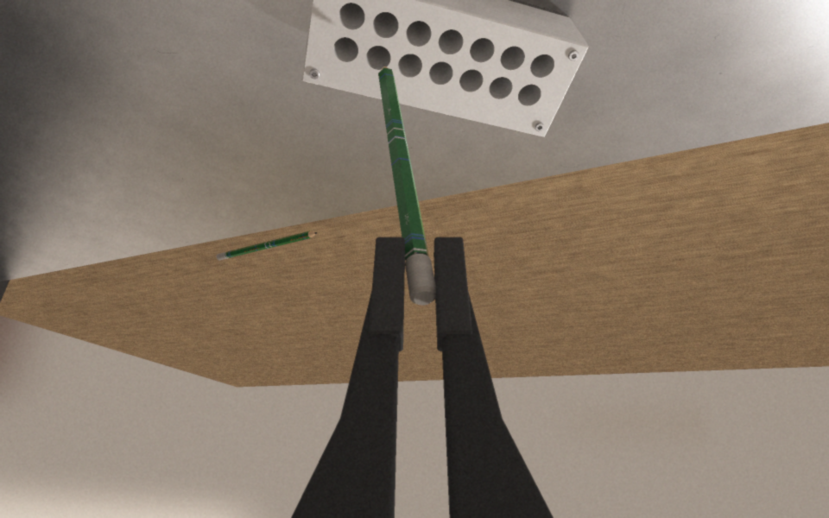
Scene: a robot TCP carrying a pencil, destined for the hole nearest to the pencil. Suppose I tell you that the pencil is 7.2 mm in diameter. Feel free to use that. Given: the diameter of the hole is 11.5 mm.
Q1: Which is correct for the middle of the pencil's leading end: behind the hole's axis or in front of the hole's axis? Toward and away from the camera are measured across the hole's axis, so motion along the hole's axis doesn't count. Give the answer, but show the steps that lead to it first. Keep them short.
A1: Leading end at [384, 66], hole at [378, 57]
Gap along the axis ≈ 13.0 mm
Pushed straight in, it lands at [384, 54]
Its miss has a component of 3.5 px toward the viewer
Scale that way ≈ 2.12 px/mm
Offset = 3.5 / 2.12 = 1.7 mm
=> In front

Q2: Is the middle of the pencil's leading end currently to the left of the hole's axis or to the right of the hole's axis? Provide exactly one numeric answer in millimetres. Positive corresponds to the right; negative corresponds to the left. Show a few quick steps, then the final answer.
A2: Leading end at [384, 66], hole at [378, 57]
Gap along the axis ≈ 13.0 mm
Pushed straight in, it lands at [384, 54]
Its miss has a component of 6.4 px to the right
Scale that way ≈ 2.16 px/mm
Offset = 6.4 / 2.16 = 3.0 mm
=> 3.0

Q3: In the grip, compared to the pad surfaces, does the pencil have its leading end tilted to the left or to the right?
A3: Left

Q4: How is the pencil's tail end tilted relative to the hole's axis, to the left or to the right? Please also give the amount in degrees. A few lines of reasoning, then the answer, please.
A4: Leading end at [384, 66]
50 mm back along its center line: [394, 122]
If it were straight, that would be at [383, 123]
The difference has a component of 10.5 px to the right
At about 2.65 px/mm, that's 10.5 / 2.65 = 4.0 mm
Its tail end leans asin(4.0 / 50) = 5° that way, so its leading end points to the left
=> 5° right

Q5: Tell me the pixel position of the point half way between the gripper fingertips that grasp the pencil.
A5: [419, 246]

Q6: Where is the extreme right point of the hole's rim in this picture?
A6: [390, 58]

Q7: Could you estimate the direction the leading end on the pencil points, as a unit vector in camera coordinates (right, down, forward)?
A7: [-0.11, -0.68, 0.72]
